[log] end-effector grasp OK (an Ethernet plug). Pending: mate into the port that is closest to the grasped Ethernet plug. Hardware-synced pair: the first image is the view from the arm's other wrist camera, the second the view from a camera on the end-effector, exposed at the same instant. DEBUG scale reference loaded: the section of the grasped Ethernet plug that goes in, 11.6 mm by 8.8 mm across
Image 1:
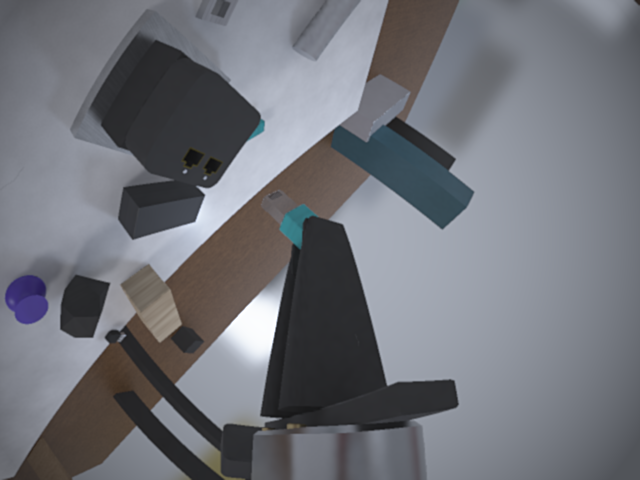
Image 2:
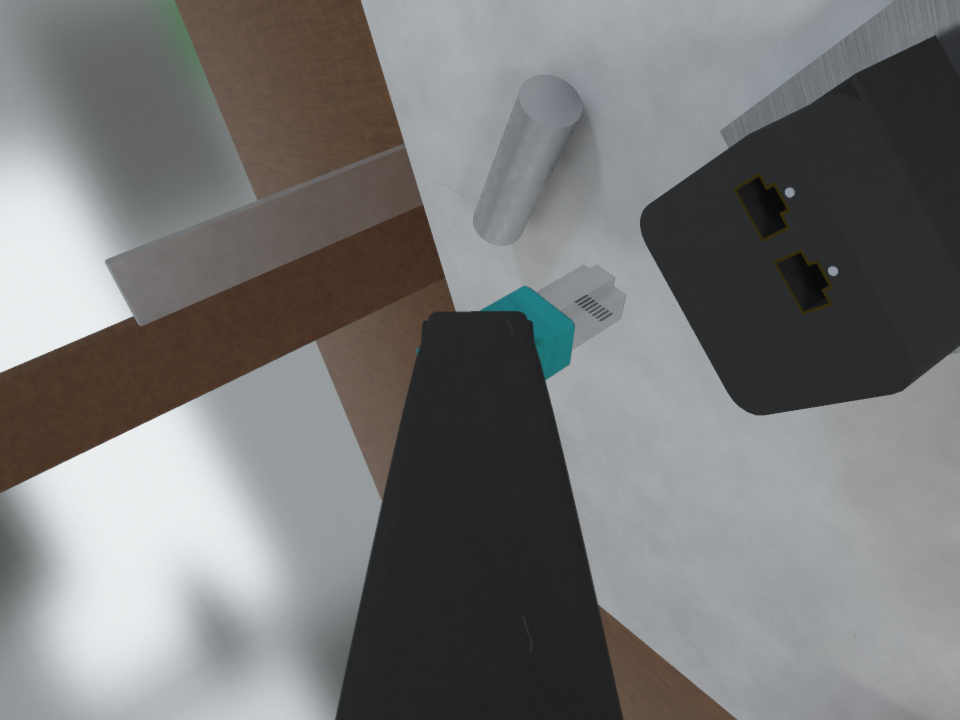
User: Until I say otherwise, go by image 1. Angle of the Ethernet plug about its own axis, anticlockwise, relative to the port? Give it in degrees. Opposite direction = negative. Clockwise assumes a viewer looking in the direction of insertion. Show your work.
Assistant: Across its tip, its midline runs from x=262, y=201 to x=278, y=193
Matched to the port, that would run from x=265, y=195 to x=275, y=199
So it's rolled about 36° anticlockwise
Answer: 36
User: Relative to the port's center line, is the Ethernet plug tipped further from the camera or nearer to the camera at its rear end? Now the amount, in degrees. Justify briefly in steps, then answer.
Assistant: Tip at x=270, y=197
20 mm back along its center line: x=298, y=222
If it were straight, that would be at x=300, y=221
The difference has a component of 0.3 px nearer to the camera
At about 0.55 px/mm, that's 0.3 / 0.55 = 0.5 mm
Its rear end leans asin(0.5 / 20) = 1° that way, so its tip points further from the camera
Answer: nearer, 1 degree
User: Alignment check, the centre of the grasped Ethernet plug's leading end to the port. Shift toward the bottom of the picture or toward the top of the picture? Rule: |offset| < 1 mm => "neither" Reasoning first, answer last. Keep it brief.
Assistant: Tip at x=270, y=197, port at x=213, y=165
Gap along the axis ≈ 41.1 mm
Pushed straight in, it lands at x=219, y=156
Its miss has a component of 10.6 px toward the top of the picture
Scale that way ≈ 1.77 px/mm
Offset = 10.6 / 1.77 = 6.0 mm
Answer: down
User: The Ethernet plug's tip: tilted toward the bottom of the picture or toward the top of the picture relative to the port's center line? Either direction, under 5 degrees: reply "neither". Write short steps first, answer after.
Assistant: Tip at x=270, y=197
20 mm back along its center line: x=298, y=222
If it were straight, that would be at x=300, y=221
The difference has a component of 2.3 px toward the bottom of the picture
At about 2.06 px/mm, that's 2.3 / 2.06 = 1.1 mm
Its rear end leans asin(1.1 / 20) = 3° that way, so its tip points toward the top of the picture
Answer: neither
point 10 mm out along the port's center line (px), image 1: x=224, y=174
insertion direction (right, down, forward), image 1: [-0.77, -0.62, 0.18]
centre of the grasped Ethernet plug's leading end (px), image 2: x=603, y=291
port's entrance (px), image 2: x=761, y=208
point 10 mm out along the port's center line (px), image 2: x=729, y=225
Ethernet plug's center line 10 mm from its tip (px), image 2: x=567, y=312
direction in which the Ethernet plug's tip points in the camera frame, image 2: [0.78, -0.47, 0.43]
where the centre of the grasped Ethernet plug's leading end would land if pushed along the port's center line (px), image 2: x=741, y=215
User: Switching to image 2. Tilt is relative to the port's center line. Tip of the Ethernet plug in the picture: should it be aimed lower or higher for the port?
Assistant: lower
